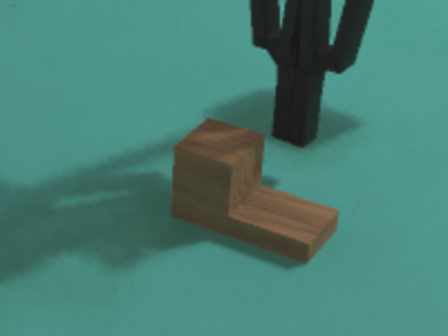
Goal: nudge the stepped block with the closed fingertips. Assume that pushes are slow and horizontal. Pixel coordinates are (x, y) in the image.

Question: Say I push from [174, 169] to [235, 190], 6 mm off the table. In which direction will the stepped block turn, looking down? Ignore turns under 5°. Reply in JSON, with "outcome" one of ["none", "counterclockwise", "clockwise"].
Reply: {"outcome": "clockwise"}
